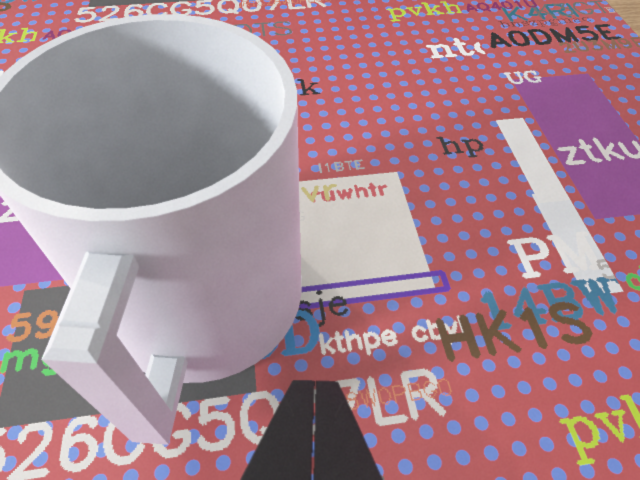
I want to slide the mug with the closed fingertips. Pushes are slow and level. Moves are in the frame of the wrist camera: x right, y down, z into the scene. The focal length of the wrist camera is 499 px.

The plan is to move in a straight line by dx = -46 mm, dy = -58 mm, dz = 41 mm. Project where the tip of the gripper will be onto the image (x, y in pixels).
[186, 189]

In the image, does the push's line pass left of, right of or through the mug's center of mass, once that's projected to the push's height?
Right of it

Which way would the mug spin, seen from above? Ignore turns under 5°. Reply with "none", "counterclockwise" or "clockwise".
counterclockwise

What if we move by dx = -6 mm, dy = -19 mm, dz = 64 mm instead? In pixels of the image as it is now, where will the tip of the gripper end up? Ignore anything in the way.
[301, 294]

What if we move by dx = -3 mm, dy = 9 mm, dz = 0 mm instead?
[302, 421]

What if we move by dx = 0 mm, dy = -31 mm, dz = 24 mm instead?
[315, 269]

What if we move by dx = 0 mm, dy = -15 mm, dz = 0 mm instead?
[315, 332]

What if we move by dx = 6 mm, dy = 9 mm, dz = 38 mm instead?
[333, 382]

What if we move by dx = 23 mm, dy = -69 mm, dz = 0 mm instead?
[401, 133]

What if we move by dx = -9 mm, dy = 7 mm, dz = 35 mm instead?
[290, 378]
